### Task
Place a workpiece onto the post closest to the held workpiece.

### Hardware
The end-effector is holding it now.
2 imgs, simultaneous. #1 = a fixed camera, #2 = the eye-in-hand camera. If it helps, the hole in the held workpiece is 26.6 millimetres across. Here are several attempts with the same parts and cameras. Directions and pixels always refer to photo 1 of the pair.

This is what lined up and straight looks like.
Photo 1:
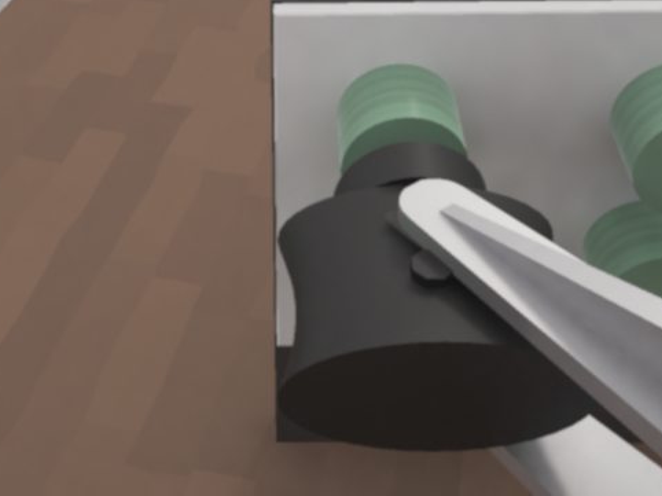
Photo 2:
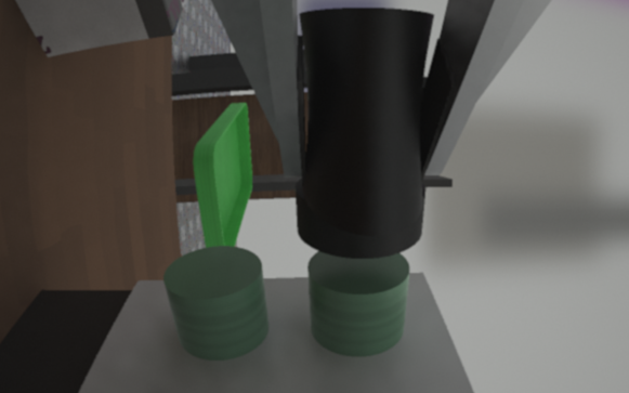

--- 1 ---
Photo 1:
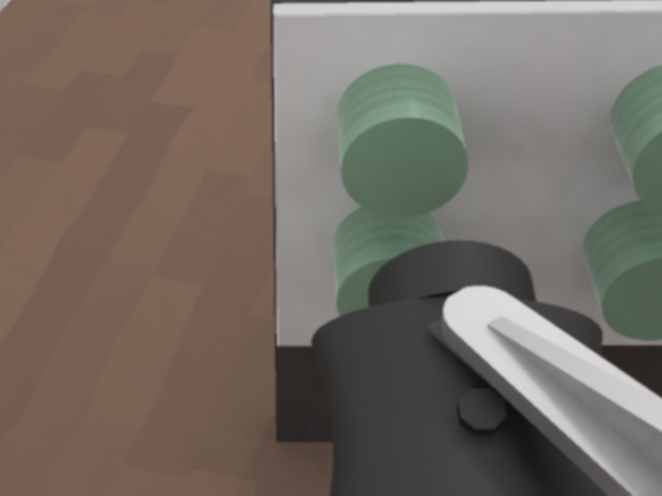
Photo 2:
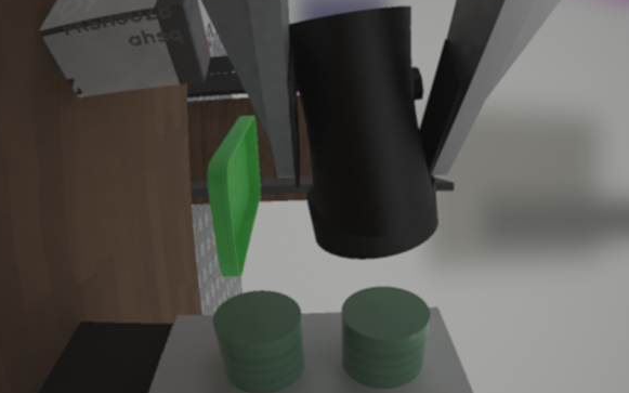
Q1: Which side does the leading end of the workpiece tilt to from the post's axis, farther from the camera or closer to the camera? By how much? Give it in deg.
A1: closer, 10°
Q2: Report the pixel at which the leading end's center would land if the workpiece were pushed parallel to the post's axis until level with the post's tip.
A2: [431, 187]
